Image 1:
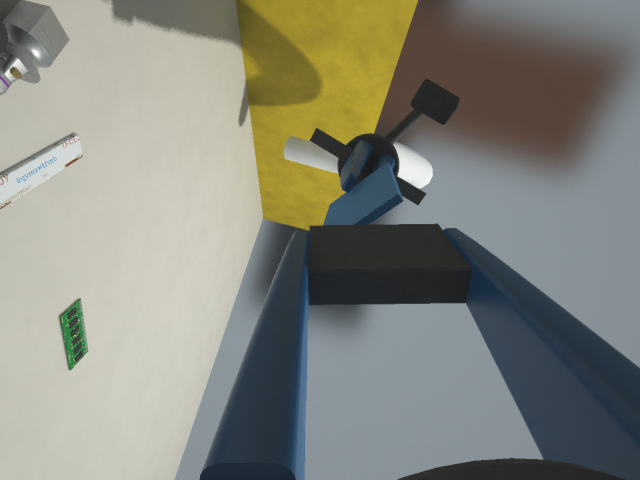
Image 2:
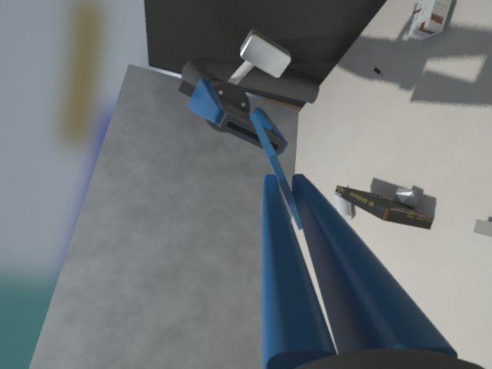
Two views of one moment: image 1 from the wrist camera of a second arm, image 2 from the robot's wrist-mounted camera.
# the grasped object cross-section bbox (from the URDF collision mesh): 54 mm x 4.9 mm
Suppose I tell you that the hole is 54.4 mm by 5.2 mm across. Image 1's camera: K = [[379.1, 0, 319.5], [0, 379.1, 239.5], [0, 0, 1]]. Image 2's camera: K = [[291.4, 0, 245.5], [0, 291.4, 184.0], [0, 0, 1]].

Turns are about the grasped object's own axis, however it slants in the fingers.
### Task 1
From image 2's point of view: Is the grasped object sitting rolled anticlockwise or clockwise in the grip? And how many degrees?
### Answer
23 degrees anticlockwise

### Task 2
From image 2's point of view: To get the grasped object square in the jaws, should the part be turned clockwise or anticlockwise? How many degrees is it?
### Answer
23 degrees clockwise

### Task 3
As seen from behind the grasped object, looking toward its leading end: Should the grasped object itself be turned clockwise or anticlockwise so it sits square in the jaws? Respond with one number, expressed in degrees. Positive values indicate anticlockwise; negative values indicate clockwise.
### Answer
-23
